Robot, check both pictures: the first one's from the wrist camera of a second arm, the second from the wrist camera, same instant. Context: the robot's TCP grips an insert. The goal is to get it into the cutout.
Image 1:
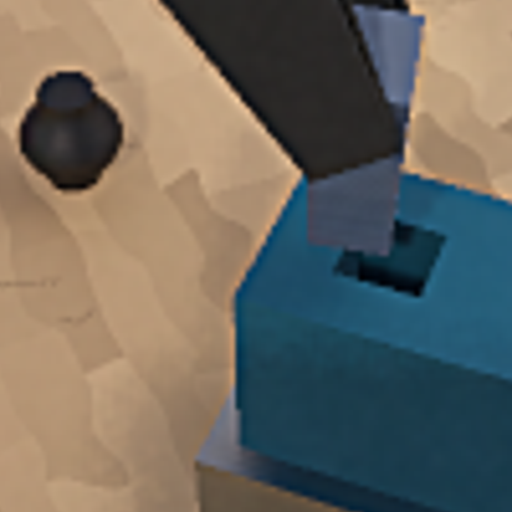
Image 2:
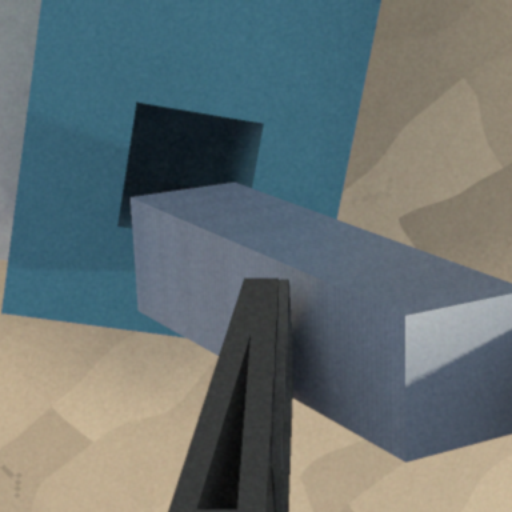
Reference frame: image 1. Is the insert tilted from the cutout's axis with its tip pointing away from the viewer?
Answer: yes

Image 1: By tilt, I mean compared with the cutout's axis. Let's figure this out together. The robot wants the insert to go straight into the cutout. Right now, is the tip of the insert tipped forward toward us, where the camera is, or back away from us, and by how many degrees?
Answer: Back away from us, 23 degrees.

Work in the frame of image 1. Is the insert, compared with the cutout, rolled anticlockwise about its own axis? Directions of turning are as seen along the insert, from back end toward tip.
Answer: yes

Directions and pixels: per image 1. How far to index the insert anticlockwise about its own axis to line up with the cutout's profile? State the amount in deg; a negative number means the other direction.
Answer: -12

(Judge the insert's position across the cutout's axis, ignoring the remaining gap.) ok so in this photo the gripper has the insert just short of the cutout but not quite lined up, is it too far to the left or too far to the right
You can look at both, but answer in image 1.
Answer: too far to the left

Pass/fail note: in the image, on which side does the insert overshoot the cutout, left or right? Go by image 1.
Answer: Left

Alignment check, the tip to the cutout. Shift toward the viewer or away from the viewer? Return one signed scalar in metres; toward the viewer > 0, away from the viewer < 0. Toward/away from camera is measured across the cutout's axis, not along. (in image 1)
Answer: +0.0013

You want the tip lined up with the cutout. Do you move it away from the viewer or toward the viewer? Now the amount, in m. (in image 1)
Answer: toward, 0.0013 m
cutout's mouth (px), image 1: (390, 253)
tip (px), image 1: (354, 212)
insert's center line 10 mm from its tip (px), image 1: (356, 182)
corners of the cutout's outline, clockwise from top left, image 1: (362, 211), (447, 235), (420, 298), (332, 272)
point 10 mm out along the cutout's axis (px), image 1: (395, 201)
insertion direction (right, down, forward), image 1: [-0.12, 0.75, 0.65]
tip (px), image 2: (186, 246)
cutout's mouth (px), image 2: (190, 175)
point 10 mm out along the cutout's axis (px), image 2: (198, 201)
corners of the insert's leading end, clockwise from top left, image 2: (130, 197), (235, 182), (239, 291), (138, 310)
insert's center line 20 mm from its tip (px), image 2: (293, 295)
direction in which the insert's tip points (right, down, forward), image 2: [-0.54, -0.28, 0.79]
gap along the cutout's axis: 0.0060 m
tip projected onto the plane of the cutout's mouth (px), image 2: (182, 228)
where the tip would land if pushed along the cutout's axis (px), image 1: (352, 243)

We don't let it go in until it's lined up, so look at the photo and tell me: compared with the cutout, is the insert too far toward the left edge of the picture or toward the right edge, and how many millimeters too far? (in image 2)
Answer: Toward the left edge, 2.1 mm

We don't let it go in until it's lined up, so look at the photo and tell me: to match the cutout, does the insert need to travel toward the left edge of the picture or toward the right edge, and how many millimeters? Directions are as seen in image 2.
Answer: Toward the right edge, 2.1 mm
